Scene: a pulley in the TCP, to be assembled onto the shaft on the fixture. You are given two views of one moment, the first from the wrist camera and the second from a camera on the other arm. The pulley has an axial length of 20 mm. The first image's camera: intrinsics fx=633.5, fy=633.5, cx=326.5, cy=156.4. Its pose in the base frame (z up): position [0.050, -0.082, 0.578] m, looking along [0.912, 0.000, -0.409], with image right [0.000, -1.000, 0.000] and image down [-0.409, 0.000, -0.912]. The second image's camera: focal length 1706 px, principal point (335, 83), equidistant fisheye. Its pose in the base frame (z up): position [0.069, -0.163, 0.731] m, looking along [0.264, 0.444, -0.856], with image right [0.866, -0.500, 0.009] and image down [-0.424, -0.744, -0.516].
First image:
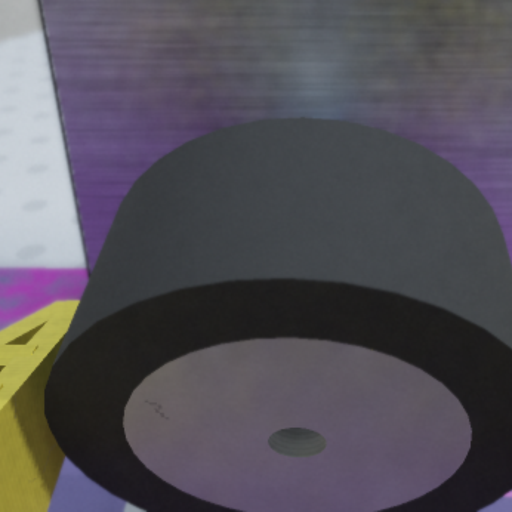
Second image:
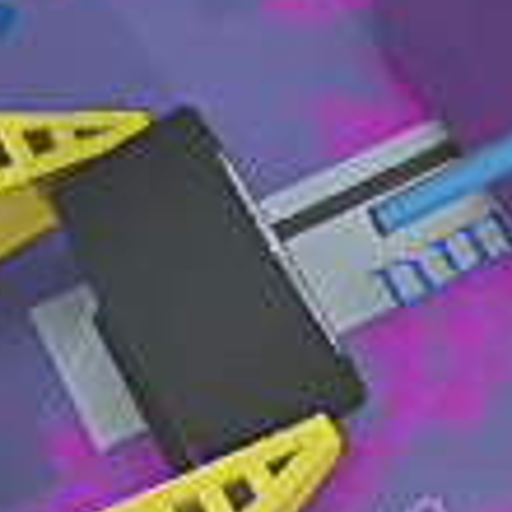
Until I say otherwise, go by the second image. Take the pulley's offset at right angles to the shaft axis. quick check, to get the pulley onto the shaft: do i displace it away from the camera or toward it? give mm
away from the camera, 5 mm
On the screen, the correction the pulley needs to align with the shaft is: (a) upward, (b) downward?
(b) downward
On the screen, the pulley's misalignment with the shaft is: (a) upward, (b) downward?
(a) upward
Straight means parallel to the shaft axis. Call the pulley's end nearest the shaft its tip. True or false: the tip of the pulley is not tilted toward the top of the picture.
False
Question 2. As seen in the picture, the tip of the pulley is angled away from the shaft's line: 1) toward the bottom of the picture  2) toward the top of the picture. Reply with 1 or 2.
2
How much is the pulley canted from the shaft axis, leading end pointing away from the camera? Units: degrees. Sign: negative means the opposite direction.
-13
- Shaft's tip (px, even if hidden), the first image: (314, 246)
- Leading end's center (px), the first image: (308, 272)
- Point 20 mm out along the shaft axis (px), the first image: (310, 344)
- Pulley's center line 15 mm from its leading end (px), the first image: (300, 390)
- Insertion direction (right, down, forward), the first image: [0.00, -0.41, 0.91]
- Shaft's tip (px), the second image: (376, 222)
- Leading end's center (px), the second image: (279, 250)
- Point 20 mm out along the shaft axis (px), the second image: (242, 290)
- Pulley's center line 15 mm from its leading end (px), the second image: (178, 311)
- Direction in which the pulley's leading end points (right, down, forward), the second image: [0.86, -0.52, 0.04]
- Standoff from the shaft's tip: 14 mm
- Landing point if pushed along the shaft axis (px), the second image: (376, 201)
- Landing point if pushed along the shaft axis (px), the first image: (311, 212)
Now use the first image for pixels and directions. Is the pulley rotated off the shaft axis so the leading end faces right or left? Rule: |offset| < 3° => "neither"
neither
